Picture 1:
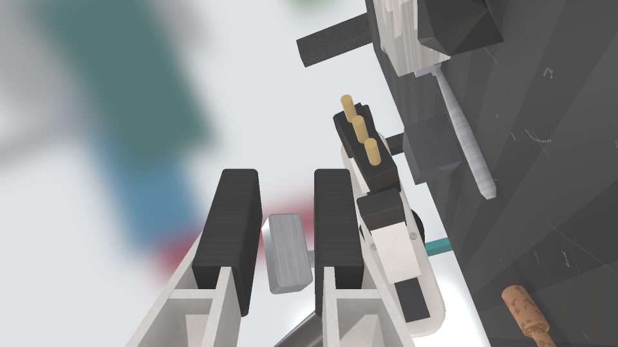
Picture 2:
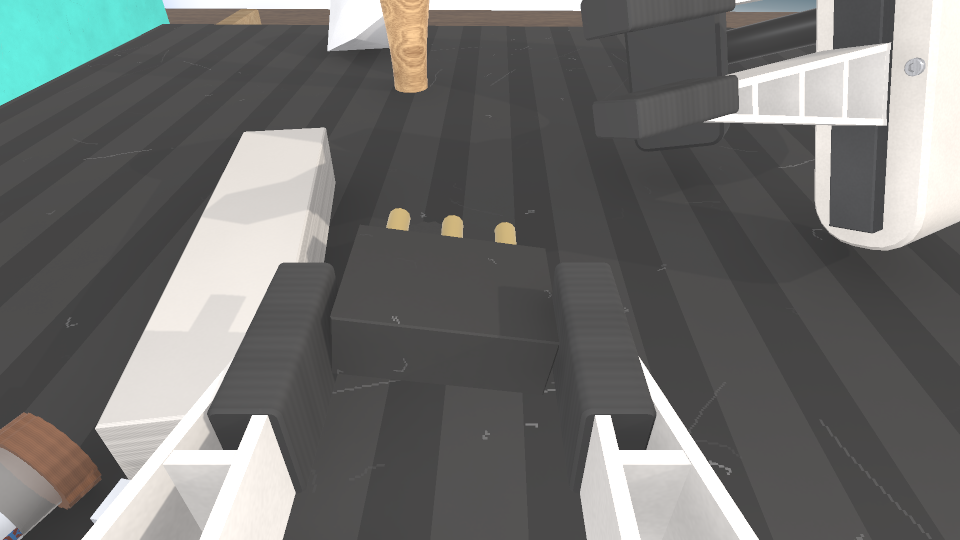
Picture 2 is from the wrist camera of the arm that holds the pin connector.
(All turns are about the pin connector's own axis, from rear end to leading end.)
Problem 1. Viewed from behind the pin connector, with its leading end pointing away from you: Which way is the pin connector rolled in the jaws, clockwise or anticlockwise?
Clockwise
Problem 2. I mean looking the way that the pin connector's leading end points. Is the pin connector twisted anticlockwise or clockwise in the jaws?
Clockwise
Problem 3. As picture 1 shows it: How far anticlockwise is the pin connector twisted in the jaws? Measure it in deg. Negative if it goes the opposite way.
9
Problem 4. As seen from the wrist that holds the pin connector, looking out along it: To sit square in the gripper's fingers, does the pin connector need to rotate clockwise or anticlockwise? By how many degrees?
Anticlockwise, 9°
